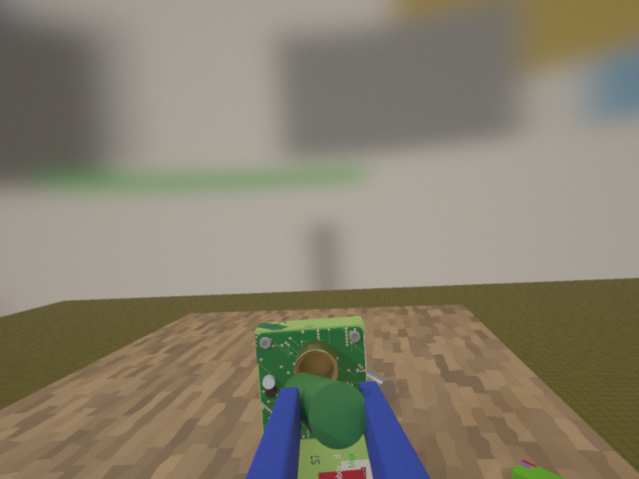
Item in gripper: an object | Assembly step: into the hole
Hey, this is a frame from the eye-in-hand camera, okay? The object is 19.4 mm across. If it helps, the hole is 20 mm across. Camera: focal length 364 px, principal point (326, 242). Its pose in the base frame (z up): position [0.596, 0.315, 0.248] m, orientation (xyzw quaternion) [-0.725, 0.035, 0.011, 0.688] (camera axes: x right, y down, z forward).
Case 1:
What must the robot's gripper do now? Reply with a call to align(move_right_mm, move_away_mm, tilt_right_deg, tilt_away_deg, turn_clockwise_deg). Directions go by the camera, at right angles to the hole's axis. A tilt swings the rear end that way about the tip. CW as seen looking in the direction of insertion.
align(6.8, -4.4, -10, 21, 0)
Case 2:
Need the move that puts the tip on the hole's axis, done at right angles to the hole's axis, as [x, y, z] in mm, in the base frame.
[7.2, -0.1, 3.5]
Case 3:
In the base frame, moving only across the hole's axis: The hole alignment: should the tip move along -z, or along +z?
+z
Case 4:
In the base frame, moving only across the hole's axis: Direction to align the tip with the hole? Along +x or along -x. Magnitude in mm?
7.2 mm +x
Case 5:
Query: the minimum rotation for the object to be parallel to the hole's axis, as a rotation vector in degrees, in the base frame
[19, 0, -12]
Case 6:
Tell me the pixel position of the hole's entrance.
(316, 371)
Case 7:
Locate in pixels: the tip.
(302, 392)
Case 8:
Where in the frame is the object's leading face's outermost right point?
(320, 393)
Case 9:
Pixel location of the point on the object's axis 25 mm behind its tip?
(310, 397)
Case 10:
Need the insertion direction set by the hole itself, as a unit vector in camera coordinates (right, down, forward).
[-0.02, -0.05, 1.00]
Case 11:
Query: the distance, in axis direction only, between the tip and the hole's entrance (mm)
17.1
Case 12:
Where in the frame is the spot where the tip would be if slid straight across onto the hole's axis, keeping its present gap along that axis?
(315, 385)
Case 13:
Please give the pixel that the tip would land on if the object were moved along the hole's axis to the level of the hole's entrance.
(303, 378)
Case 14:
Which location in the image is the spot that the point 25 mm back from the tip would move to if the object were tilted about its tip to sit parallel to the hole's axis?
(299, 418)
